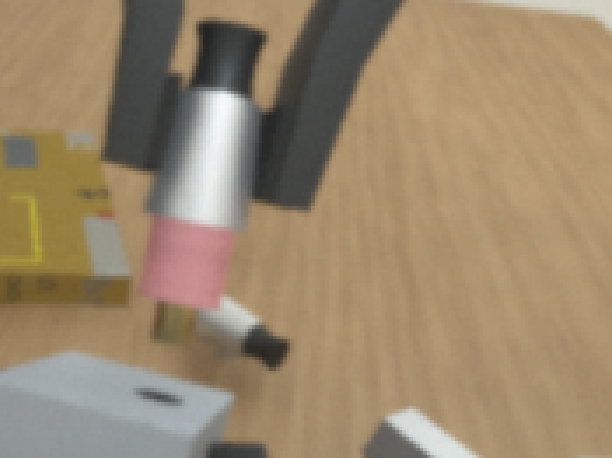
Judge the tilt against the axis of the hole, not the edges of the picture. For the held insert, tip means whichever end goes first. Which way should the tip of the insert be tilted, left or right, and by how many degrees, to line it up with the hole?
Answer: Left, 2 degrees

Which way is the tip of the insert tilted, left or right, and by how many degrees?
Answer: Right, 2 degrees

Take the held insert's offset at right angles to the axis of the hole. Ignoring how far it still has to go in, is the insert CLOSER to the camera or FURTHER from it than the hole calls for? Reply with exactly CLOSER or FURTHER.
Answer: FURTHER

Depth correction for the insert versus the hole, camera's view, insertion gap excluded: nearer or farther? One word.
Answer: nearer
